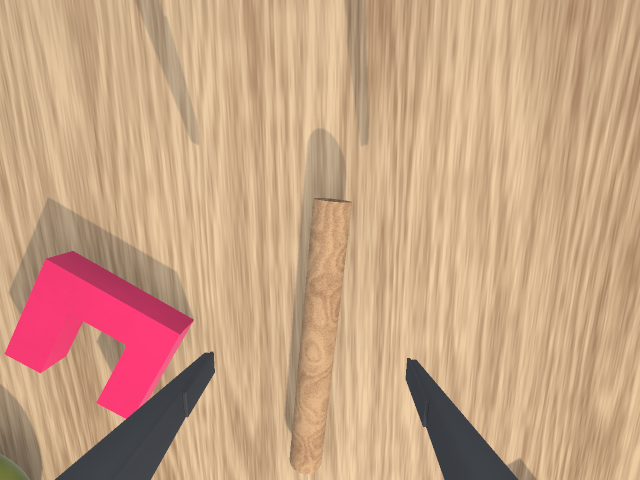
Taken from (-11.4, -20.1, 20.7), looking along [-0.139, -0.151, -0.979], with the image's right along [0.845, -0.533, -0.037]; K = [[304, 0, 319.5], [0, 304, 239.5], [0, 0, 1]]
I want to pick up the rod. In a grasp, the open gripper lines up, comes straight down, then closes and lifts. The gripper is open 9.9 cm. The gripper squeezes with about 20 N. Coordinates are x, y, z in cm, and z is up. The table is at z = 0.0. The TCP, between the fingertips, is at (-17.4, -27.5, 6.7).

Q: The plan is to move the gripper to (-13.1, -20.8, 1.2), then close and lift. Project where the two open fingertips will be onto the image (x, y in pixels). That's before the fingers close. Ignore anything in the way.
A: (238, 200) and (393, 203)

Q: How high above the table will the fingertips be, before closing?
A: 1.2 cm

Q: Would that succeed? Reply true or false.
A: true
